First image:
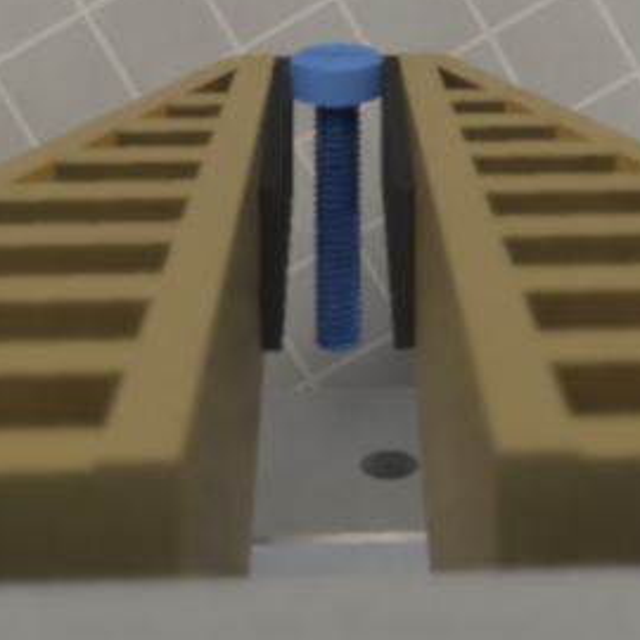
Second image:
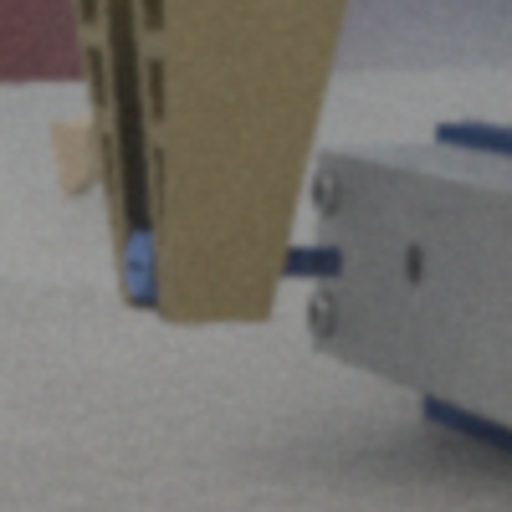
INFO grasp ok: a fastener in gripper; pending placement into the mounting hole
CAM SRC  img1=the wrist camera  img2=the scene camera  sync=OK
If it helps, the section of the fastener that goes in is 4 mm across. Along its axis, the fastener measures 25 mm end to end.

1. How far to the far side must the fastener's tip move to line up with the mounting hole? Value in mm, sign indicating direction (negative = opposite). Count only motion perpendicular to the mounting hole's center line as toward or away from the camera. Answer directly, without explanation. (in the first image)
1
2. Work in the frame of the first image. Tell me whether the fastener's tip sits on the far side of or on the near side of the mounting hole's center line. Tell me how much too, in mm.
1 mm to the near side
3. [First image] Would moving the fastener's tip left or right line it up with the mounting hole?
right
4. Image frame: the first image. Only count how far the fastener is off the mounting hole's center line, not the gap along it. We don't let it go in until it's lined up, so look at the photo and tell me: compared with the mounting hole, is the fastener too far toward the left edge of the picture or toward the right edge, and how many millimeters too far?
Toward the left edge, 4 mm
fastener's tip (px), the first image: x=338, y=342
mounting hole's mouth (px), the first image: x=389, y=464
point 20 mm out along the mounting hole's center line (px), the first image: x=389, y=238
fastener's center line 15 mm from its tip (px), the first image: x=337, y=169
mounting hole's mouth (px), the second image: x=414, y=263
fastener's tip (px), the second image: x=337, y=261
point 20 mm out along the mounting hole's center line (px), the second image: x=255, y=267
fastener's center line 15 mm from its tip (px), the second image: x=215, y=264
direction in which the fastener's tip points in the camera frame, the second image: [0.98, -0.04, 0.19]
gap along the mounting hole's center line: 11 mm
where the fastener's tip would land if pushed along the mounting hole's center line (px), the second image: x=429, y=258
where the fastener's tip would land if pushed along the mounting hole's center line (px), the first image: x=339, y=472
